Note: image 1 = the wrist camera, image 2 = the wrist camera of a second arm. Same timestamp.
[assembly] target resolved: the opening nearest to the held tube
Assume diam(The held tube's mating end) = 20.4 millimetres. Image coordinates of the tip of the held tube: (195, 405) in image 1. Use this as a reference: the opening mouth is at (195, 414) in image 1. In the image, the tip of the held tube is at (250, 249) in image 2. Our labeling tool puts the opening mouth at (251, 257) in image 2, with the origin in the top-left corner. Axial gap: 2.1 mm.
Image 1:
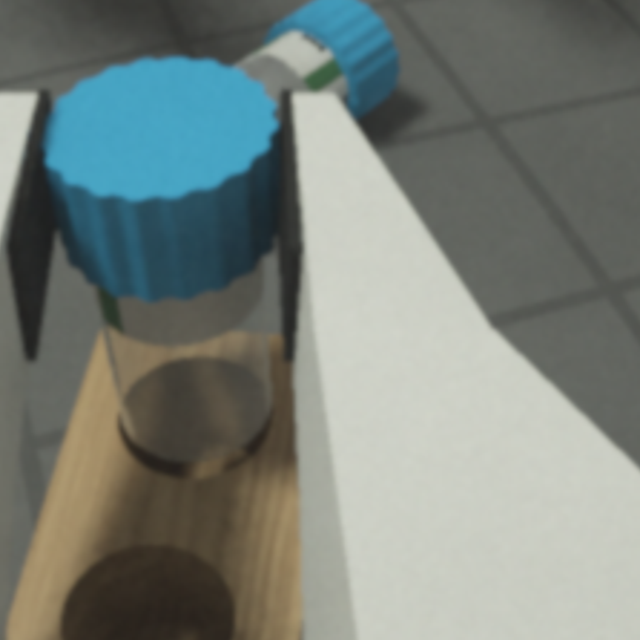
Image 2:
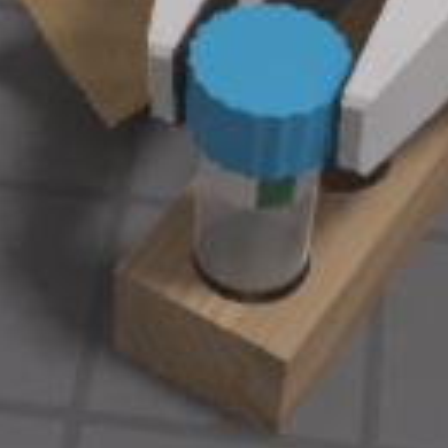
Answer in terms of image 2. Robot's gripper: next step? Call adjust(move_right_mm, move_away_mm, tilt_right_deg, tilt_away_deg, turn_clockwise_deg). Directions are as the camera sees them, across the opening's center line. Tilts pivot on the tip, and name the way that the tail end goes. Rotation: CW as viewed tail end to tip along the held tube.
adjust(0.3, -0.2, 0, 0, 0)
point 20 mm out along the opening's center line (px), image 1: (180, 312)
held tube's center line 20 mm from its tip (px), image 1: (181, 300)
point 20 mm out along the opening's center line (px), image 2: (259, 182)
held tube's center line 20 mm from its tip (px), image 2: (258, 173)
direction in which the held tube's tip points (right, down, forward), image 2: [-0.06, 0.64, 0.76]
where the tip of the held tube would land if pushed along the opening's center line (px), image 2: (249, 256)
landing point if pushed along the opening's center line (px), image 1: (197, 415)
